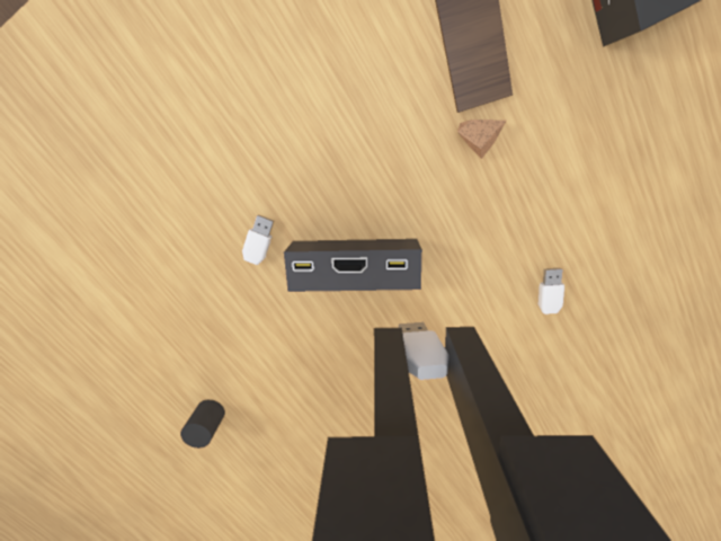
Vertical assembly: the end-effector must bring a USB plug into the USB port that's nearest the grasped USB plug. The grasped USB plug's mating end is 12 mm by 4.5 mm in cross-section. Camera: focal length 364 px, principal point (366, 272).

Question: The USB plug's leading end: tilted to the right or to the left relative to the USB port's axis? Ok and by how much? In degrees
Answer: Left, 7°

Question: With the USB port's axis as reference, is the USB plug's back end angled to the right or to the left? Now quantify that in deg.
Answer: Right, 7°

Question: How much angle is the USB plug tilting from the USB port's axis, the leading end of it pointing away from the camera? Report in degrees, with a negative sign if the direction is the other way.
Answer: -2

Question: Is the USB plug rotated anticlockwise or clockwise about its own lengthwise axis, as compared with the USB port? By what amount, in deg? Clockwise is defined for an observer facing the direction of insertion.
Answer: 0°

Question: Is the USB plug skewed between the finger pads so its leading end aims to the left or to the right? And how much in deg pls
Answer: Left, 7°

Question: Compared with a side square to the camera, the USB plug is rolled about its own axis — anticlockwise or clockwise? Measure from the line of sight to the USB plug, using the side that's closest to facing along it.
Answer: Clockwise

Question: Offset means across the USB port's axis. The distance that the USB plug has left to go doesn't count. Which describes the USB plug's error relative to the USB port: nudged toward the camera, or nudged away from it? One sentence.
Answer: It's nudged away from the camera.

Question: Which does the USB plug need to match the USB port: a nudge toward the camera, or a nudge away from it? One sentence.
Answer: It needs a nudge toward the camera.

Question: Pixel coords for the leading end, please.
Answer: (411, 326)

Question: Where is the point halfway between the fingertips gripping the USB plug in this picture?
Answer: (422, 346)

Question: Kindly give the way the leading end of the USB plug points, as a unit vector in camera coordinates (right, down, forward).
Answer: [-0.11, -0.34, 0.94]

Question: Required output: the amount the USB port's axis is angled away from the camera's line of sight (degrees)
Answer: 19°

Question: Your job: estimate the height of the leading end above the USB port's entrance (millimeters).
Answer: 82.7 mm

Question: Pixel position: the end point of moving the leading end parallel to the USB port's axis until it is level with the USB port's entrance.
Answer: (399, 268)

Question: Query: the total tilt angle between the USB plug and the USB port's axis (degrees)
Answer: 7°
